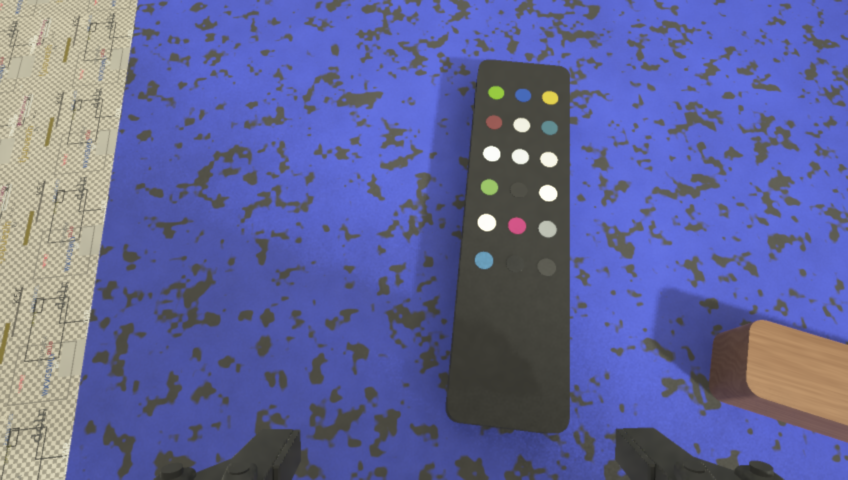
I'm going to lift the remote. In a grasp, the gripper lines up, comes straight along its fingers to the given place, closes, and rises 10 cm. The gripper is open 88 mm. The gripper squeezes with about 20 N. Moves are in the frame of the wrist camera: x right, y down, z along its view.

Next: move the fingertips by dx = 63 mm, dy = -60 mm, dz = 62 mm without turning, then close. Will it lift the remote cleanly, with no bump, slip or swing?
No.

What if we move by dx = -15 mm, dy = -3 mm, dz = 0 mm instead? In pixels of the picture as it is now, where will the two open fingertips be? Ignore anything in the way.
(249, 434) and (562, 432)

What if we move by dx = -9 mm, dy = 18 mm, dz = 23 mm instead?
(293, 468) and (560, 467)
